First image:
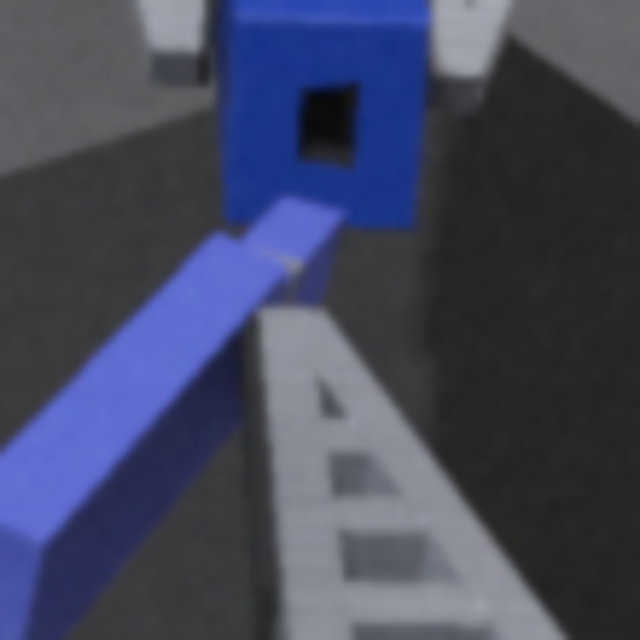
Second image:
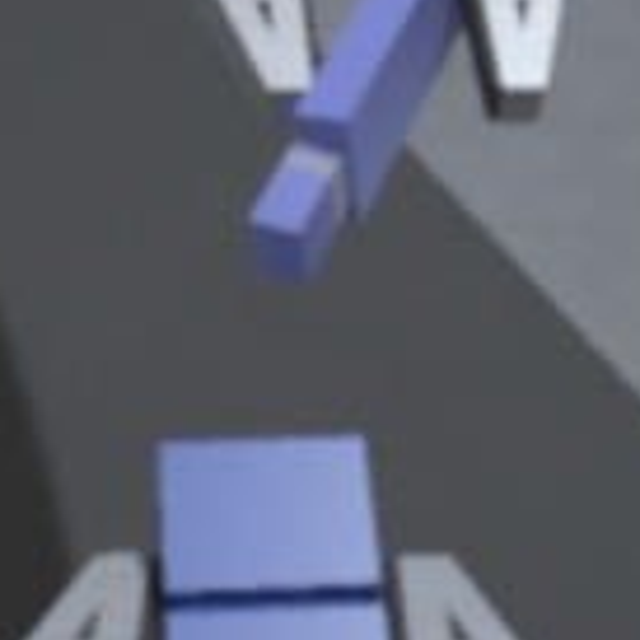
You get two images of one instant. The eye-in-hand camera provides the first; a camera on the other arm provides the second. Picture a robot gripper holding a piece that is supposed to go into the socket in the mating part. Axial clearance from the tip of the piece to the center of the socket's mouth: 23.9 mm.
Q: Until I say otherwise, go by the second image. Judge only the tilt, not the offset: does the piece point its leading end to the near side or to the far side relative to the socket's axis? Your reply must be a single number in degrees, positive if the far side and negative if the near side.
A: -6
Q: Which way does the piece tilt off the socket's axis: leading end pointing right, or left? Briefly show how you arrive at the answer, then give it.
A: Leading end at [278, 254]
30 mm back along its center line: [396, 47]
If it were straight, that would be at [255, 13]
The difference has a component of 137.2 px right
At about 10.81 px/mm, that's 137.2 / 10.81 = 12.7 mm
Its tail end leans asin(12.7 / 30) = 25° that way, so its leading end points left
=> left
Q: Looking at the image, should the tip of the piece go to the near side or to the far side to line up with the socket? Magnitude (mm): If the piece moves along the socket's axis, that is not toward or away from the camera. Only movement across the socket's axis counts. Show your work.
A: The second image: leading end at [278, 254], socket at [257, 504]
The first image: leading end at [305, 242], socket at [327, 125]
Let g be the gap along the axis, d the offset away from the second image's camera, and s the offset to the right in the second image
s ≈ 3.4 mm
In the second image it looks 20.3 mm out along the axis: 0.82 g - 0.57 d + 0.01 s = 20.3
In the first image it looks 7.2 mm out along the axis: 0.39 g + 0.87 d - 0.3 s = 7.2
Solving: g = 23.9 mm, d = -1.2 mm
=> 1.2 mm to the far side
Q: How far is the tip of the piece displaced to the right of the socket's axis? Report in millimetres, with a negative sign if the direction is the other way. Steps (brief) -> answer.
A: Leading end at [278, 254], socket at [257, 504]
Gap along the axis ≈ 23.9 mm
Pushed straight in, it lands at [302, 492]
Its miss has a component of 45.6 px right
Scale that way ≈ 13.41 px/mm
Offset = 45.6 / 13.41 = 3.4 mm
=> 3.4
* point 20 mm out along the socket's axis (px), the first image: [349, 239]
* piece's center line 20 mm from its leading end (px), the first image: [175, 388]
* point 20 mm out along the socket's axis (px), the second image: [241, 302]
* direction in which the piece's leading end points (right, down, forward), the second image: [-0.34, 0.68, -0.64]
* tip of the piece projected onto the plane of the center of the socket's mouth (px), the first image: [284, 106]
